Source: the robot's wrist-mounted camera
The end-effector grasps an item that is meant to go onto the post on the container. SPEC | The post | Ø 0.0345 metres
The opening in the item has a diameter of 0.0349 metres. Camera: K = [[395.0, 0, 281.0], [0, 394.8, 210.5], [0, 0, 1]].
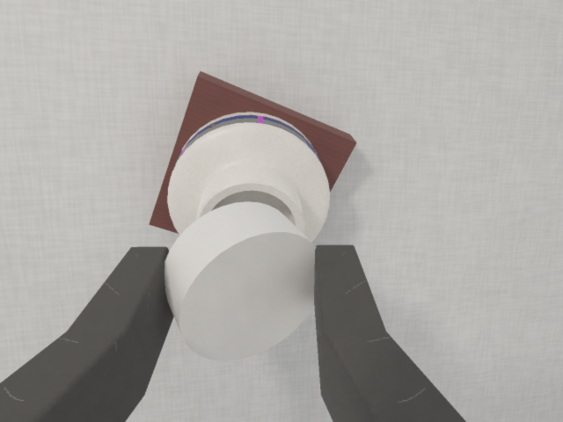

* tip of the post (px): (251, 230)
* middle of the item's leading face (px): (233, 264)
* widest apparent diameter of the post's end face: 105 px
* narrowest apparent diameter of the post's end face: 89 px
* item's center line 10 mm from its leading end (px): (248, 286)
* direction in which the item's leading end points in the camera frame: [-0.47, -0.46, 0.75]
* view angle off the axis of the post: 32 degrees
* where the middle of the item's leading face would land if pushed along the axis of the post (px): (234, 231)
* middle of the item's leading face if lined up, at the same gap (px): (252, 263)
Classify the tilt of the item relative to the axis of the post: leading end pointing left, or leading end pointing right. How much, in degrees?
23 degrees left
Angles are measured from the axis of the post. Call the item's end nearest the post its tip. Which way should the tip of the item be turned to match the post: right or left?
Right
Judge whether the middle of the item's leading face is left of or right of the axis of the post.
left
